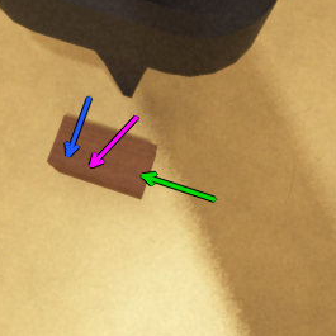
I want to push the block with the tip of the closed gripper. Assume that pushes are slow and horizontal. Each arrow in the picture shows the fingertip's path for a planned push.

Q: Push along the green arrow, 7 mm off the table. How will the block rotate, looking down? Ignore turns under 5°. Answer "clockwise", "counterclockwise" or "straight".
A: straight

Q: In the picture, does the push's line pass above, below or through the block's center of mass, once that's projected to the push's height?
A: Through it

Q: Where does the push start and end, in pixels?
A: From (213, 199) to (143, 175)
